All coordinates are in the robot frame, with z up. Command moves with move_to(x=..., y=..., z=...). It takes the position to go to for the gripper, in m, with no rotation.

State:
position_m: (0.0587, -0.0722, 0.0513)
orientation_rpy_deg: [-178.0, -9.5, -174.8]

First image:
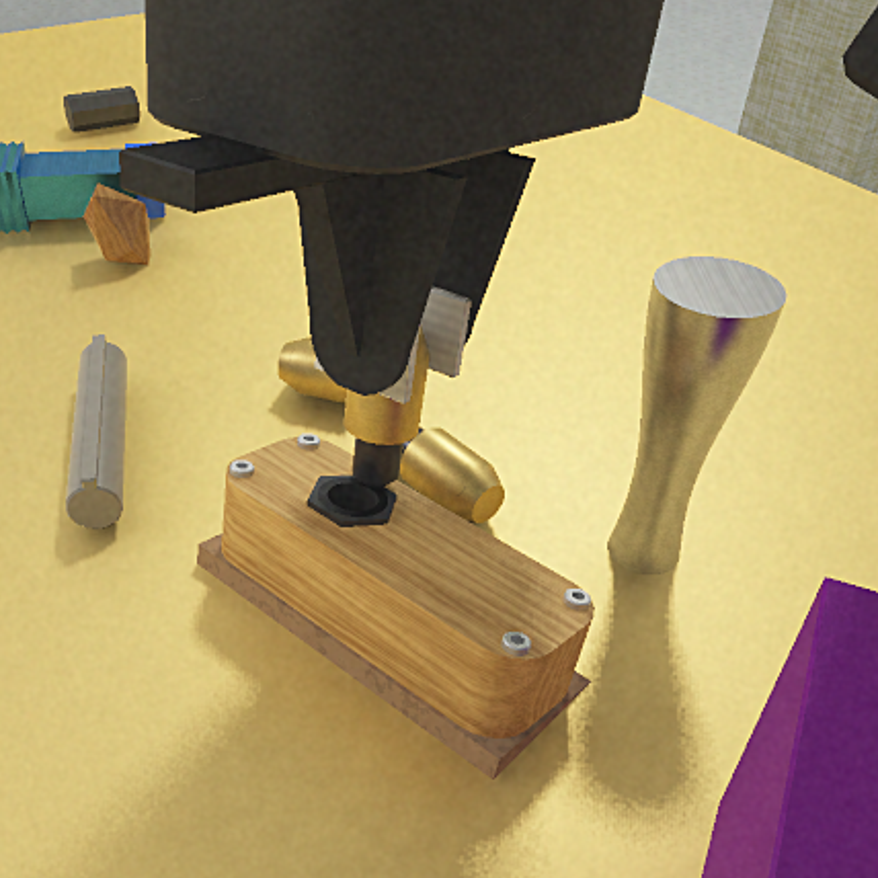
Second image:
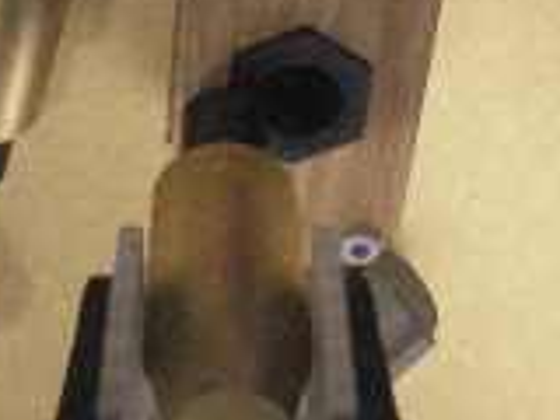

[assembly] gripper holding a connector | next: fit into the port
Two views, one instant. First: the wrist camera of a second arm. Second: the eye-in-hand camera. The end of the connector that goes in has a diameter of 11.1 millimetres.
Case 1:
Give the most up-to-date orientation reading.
[-178.0, -9.5, -174.8]
